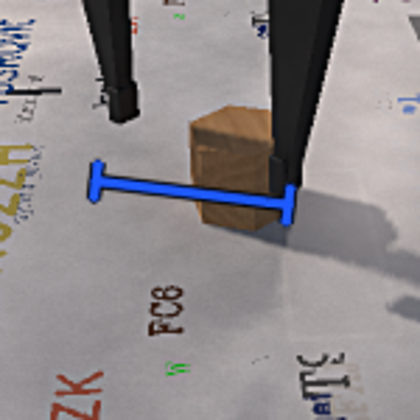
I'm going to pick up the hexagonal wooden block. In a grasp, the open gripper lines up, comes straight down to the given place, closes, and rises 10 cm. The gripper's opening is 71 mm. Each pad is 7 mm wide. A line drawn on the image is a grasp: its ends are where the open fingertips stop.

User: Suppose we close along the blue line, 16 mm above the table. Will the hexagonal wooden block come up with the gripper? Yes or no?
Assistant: No
